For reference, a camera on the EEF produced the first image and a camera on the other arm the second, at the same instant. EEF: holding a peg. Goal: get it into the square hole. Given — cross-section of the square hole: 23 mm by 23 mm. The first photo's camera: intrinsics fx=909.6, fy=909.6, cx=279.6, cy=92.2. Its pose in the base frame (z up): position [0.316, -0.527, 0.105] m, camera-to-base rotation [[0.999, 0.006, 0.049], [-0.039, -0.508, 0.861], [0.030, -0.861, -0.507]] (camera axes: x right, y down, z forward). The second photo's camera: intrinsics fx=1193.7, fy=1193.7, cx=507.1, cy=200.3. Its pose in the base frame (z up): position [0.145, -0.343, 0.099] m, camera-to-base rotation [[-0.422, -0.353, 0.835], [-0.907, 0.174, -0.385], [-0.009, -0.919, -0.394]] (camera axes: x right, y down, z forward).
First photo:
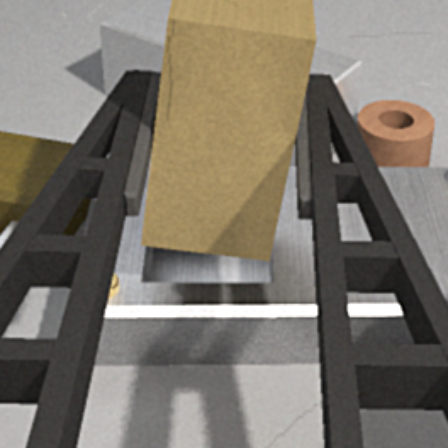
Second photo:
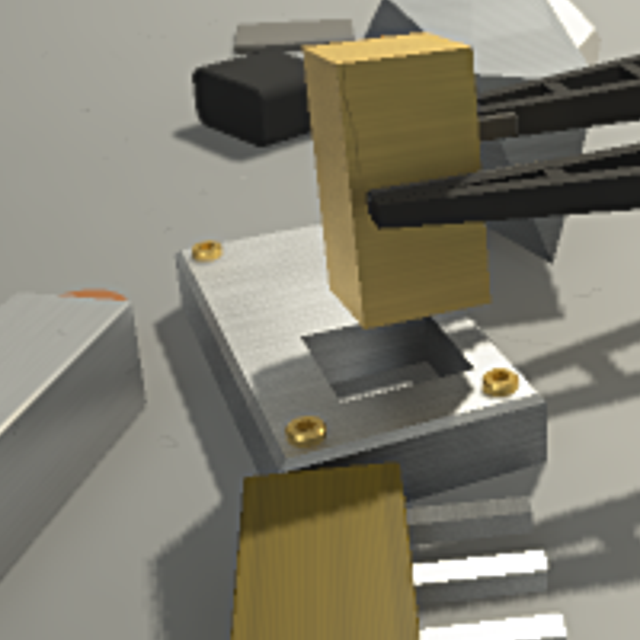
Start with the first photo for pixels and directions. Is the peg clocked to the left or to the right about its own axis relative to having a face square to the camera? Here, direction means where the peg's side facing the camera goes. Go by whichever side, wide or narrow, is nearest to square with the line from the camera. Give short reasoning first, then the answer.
Across its bottom, its midline runs from [148, 205] to [269, 220]
Square to the camera, that would run from [148, 203] to [269, 222]
So it's rolled about 2° to the right
So: Right
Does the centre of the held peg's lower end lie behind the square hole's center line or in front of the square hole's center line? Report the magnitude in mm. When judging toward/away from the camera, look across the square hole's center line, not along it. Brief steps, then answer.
The first photo: bottom at [209, 213], square hole at [209, 239]
The second photo: bottom at [407, 295], square hole at [385, 352]
Let g be the gap along the axis, d the offset away from the first photo's camera, and s the offset to the right in the first photo
s ≈ 0.0 mm
In the first photo it looks 4.5 mm out along the axis: 0.77 g + 0.64 d = 4.5
In the second photo it looks 4.2 mm across the axis (right is positive): -0.94 d - 0.34 s = 4.2
Solving: g = 9.6 mm, d = -4.5 mm
So: 4.5 mm in front
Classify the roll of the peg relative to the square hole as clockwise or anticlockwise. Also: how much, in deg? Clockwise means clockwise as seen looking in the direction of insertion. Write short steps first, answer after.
Across its bottom, its midline runs from [148, 205] to [269, 220]
Matched to the square hole, that would run from [148, 206] to [269, 219]
So it's rolled about 2° clockwise
So: 2 degrees clockwise
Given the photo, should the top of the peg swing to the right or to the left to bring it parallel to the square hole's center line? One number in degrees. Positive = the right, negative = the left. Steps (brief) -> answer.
Bottom at [209, 213]
30 mm back along its center line: [233, 63]
If it were straight, that would be at [207, 61]
The difference has a component of 26.3 px to the right
At about 6.37 px/mm, that's 26.3 / 6.37 = 4.1 mm
Its top leans asin(4.1 / 30) = 8° that way, so its bottom points to the left
So: -8
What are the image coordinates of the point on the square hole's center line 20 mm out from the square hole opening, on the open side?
[208, 149]
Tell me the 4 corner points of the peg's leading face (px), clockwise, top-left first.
[155, 169], [269, 184], [269, 261], [140, 245]
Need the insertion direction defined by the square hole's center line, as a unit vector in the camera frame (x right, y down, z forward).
[-0.03, 0.86, 0.51]
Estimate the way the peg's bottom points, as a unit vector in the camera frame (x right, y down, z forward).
[-0.17, 0.85, 0.50]
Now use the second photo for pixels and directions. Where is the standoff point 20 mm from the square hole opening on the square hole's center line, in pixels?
[379, 244]
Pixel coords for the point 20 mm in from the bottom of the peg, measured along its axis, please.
[397, 179]
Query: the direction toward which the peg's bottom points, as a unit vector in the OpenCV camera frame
[0.06, 0.96, 0.27]
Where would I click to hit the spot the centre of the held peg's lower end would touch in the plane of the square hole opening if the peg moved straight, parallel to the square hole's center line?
[410, 346]
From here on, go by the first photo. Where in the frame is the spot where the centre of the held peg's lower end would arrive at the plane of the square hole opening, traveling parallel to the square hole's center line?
[209, 255]
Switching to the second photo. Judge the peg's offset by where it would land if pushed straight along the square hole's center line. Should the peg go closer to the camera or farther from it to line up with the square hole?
Closer
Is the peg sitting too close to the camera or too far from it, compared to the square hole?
Too far
